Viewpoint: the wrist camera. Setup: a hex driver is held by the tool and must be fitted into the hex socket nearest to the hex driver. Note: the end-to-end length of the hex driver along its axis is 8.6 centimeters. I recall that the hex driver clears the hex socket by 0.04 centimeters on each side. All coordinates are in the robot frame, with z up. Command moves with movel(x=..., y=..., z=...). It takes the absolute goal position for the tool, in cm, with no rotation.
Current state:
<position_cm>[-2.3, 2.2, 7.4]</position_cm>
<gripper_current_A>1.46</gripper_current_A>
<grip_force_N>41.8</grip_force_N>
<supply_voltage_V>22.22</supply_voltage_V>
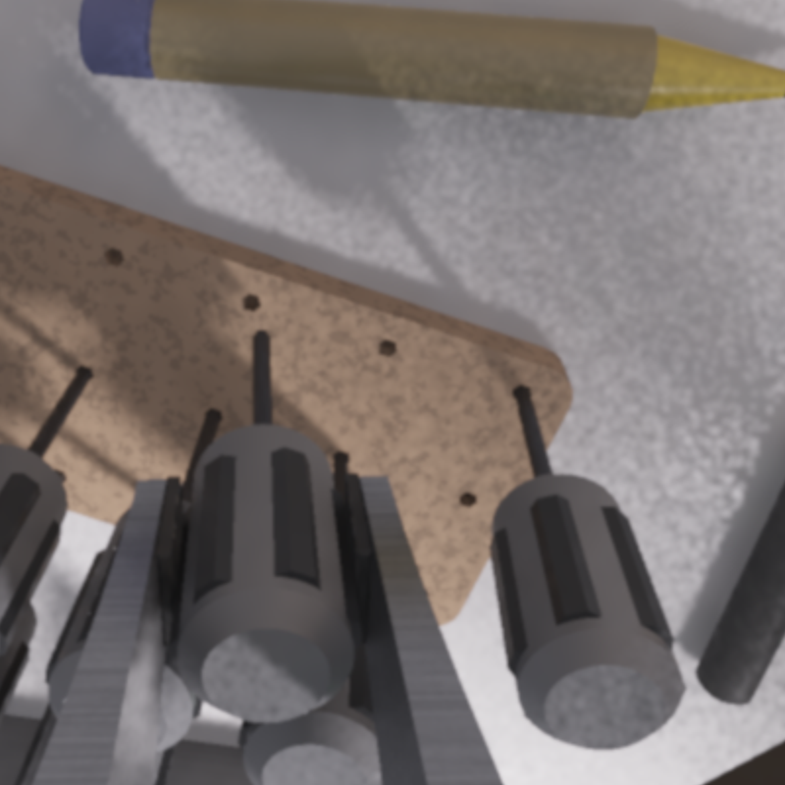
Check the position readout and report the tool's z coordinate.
7.4 cm

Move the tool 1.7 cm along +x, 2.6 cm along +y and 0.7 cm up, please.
movel(x=-0.6, y=4.8, z=8.1)
